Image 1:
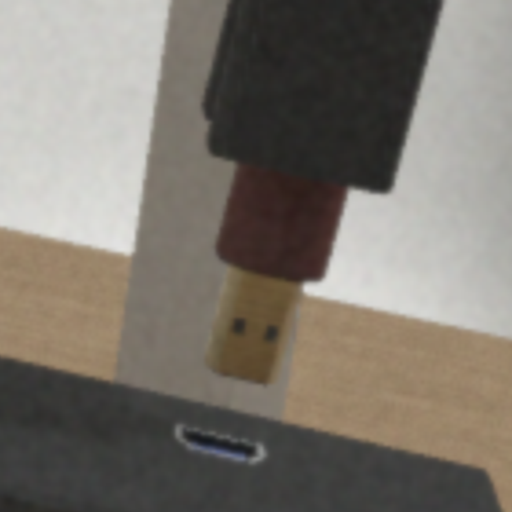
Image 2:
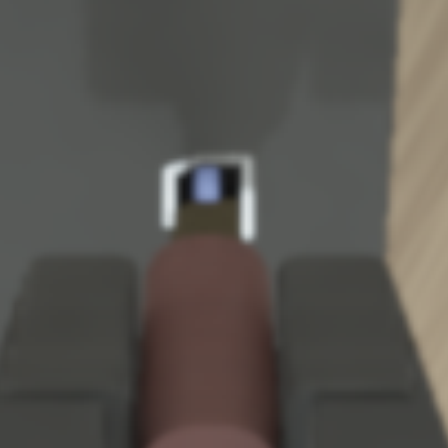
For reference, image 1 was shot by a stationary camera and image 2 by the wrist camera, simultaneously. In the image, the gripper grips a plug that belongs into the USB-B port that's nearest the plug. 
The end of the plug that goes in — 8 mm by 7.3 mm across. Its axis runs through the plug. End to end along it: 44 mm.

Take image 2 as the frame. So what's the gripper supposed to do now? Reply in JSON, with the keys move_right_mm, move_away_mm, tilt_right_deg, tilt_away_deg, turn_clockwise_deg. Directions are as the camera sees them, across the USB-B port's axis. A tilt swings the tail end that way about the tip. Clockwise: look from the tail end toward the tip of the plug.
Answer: {"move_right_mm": 0.2, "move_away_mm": -0.2, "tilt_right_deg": 0, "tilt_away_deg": 0, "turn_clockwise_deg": 0}

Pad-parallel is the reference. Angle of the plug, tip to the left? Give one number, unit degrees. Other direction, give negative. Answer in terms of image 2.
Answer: 0
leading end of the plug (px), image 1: (240, 373)
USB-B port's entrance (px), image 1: (219, 445)
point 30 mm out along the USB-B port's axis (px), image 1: (290, 180)
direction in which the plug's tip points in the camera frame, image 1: [-0.20, 0.94, 0.28]
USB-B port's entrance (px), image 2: (208, 197)
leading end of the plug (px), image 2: (206, 233)
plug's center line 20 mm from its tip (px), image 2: (207, 329)
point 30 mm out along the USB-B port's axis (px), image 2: (208, 336)
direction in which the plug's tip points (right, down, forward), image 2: [-0.01, -0.44, 0.90]
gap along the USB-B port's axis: 8.4 mm
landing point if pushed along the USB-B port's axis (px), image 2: (206, 199)
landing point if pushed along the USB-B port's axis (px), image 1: (221, 446)

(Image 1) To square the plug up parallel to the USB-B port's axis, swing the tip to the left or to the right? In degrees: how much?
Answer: 0 degrees
